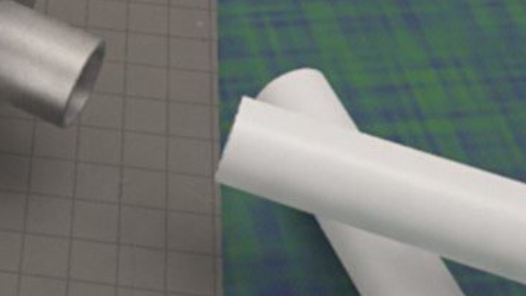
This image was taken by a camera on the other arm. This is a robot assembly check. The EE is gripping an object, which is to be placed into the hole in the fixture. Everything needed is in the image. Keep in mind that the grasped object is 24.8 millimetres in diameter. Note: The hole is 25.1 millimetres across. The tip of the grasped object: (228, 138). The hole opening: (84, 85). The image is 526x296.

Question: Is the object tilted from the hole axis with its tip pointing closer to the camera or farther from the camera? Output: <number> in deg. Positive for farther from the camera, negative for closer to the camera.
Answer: -5
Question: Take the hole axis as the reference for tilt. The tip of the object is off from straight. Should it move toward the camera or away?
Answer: away
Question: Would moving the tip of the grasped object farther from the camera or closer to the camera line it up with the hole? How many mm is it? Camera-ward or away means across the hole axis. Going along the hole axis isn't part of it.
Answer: Unclear from this view: probably between 1.0 mm farther and 11.0 mm farther. A closer look or another angle would help.
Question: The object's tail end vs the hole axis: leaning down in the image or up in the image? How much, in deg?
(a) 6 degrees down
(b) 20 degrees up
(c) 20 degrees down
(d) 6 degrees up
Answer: d
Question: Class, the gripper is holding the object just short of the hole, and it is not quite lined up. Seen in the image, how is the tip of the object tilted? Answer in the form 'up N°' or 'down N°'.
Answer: down 6°
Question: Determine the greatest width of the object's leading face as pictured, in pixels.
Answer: 89 px
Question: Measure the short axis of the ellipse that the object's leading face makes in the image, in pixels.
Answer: 2 px
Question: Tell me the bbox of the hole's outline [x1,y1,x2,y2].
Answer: [65, 46, 103, 124]
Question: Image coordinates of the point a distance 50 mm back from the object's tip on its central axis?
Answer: (413, 198)
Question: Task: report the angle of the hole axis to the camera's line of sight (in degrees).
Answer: 79 degrees
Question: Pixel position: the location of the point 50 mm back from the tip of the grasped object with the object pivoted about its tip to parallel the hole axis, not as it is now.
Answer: (407, 217)
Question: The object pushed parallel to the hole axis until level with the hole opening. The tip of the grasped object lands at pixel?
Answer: (86, 76)
